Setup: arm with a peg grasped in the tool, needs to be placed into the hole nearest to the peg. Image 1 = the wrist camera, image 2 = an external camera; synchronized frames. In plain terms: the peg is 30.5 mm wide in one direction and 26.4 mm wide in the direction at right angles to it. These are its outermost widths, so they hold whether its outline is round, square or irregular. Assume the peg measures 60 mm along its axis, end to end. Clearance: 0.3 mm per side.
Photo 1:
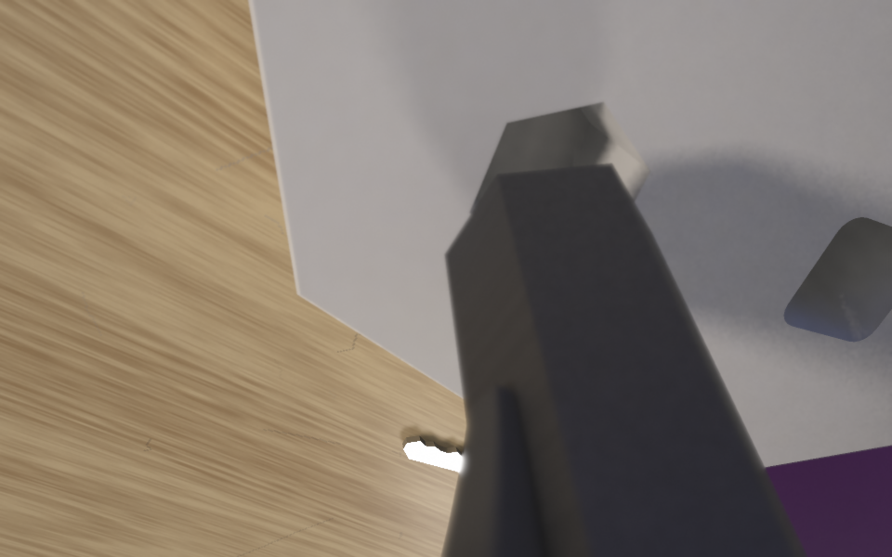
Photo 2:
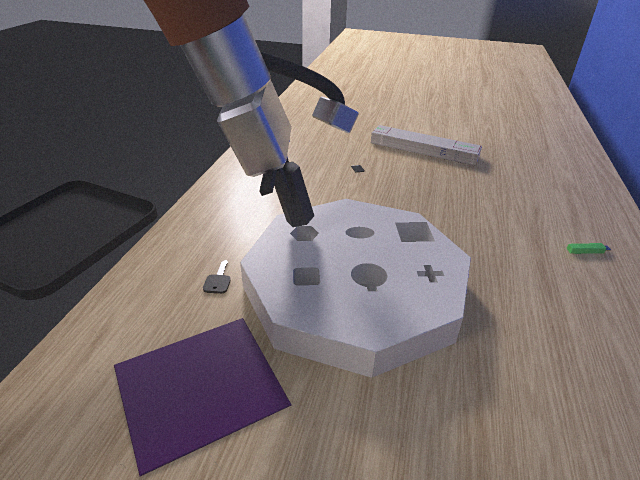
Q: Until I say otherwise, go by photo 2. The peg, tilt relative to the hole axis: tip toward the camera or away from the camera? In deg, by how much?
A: away, 0.3°
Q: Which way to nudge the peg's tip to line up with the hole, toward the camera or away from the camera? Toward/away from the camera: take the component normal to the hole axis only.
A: toward
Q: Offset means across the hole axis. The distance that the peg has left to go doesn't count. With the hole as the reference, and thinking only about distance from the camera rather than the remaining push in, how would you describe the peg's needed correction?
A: Closer to the camera
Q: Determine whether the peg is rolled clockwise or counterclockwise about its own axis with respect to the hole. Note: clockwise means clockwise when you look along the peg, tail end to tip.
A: clockwise
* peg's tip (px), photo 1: (549, 244)
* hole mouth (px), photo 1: (561, 191)
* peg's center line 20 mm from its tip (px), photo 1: (581, 349)
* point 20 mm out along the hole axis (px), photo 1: (608, 246)
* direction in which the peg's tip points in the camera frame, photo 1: [-0.09, -0.70, 0.71]
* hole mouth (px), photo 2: (304, 233)
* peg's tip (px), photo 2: (300, 218)
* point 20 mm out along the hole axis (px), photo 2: (304, 217)
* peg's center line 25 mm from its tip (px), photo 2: (294, 199)
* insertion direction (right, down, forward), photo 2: [-0.03, 0.81, 0.59]
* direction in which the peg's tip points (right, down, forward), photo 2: [0.23, 0.78, 0.59]
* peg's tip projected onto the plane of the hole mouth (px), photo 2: (300, 230)
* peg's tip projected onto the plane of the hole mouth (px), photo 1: (520, 203)
